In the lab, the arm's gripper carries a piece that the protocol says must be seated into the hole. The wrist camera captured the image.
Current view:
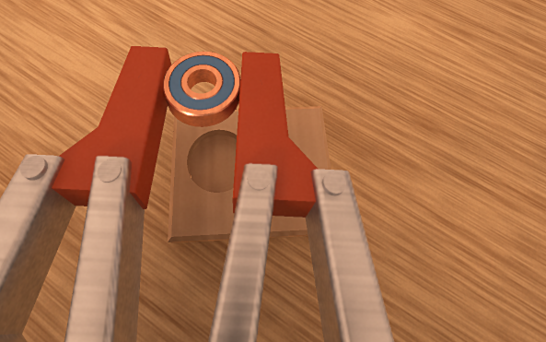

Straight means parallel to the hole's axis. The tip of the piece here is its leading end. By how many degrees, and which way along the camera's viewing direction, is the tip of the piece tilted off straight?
8° toward the camera
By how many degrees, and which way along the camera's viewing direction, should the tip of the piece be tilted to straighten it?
8° away from the camera
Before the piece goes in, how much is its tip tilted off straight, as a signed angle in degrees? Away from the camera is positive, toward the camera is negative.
-8°
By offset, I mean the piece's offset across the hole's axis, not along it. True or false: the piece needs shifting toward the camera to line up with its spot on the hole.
True
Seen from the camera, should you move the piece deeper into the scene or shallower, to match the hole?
Shallower
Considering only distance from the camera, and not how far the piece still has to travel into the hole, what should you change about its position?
Move it closer to the camera
